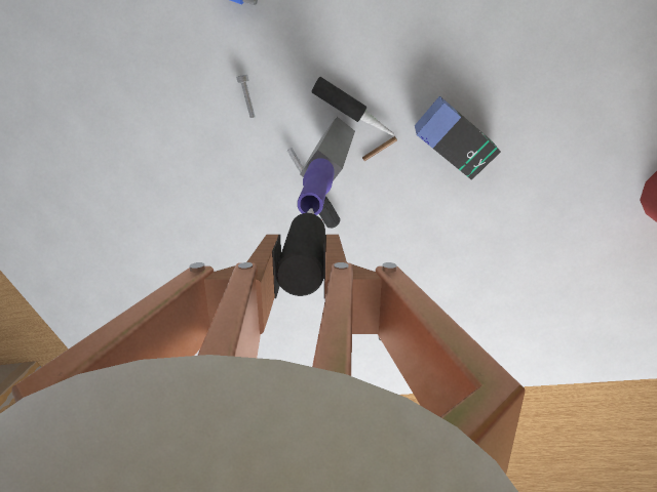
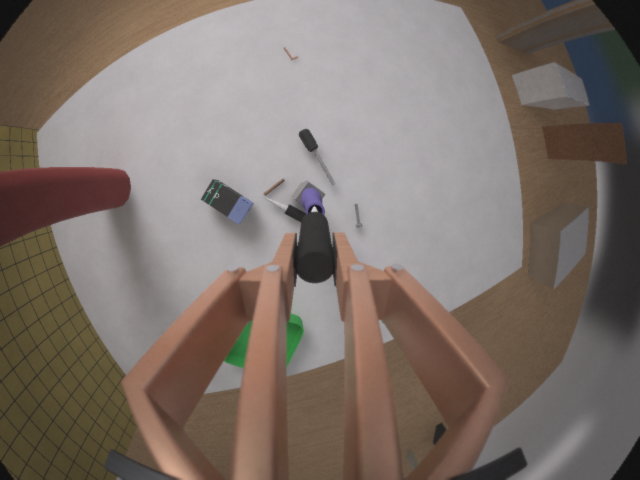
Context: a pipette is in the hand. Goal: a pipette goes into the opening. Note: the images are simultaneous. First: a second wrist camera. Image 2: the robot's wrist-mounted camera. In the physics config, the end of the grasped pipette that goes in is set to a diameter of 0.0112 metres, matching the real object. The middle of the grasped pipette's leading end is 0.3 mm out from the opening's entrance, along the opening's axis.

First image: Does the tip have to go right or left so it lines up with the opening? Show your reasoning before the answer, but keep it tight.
Tip at (311, 210), opening at (309, 204)
Gap along the axis ≈ 0.3 mm
Pushed straight in, it lands at (311, 209)
Its miss has a component of 2.8 px right
Scale that way ≈ 1.59 px/mm
Offset = 2.8 / 1.59 = 1.8 mm
=> Left
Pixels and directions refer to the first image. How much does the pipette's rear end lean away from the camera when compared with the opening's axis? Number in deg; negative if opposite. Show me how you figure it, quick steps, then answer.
Tip at (311, 210)
50 mm back along its center line: (306, 234)
If it were straight, that would be at (301, 242)
The difference has a component of 8.8 px toward the camera
At about 1.78 px/mm, that's 8.8 / 1.78 = 4.9 mm
Its rear end leans asin(4.9 / 50) = 6° that way, so its tip points away from the camera
=> -6
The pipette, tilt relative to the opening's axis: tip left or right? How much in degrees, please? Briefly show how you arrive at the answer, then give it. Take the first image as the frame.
Tip at (311, 210)
50 mm back along its center line: (306, 234)
If it were straight, that would be at (301, 242)
The difference has a component of 3.0 px right
At about 1.97 px/mm, that's 3.0 / 1.97 = 1.5 mm
Its rear end leans asin(1.5 / 50) = 2° that way, so its tip points left
=> Left, 2°
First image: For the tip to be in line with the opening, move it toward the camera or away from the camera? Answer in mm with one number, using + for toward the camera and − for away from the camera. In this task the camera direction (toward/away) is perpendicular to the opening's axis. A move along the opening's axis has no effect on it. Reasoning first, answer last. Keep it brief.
The first image: tip at (311, 210), opening at (309, 204)
The second image: tip at (314, 207), opening at (315, 211)
Let g be the gap along the axis, d the offset away from the first image's camera, and s the offset to the right in the first image
s ≈ 1.8 mm
In the first image it looks 3.0 mm out along the axis: 0.33 g + 0.94 d - 0.01 s = 3.0
In the second image it looks -3.4 mm out along the axis: 0.22 g - 0.8 d - 0.56 s = -3.4
Solving: g = 0.4 mm, d = 3.1 mm
=> +3.1
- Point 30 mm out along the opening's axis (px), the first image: (304, 221)
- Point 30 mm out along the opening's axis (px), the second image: (318, 220)
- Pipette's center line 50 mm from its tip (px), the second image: (314, 228)
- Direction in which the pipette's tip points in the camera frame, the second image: [0.01, -0.44, 0.90]
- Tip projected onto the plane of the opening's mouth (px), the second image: (314, 207)
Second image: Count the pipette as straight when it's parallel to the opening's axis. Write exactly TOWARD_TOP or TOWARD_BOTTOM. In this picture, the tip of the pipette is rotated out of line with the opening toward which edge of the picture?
TOWARD_TOP
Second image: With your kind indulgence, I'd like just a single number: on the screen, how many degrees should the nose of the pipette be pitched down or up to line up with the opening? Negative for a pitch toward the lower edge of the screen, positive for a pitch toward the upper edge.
-5°
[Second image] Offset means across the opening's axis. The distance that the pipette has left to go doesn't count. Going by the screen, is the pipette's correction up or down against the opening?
The correction is down on the screen.
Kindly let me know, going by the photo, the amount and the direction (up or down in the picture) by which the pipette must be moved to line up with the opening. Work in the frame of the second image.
Down, 3.5 mm
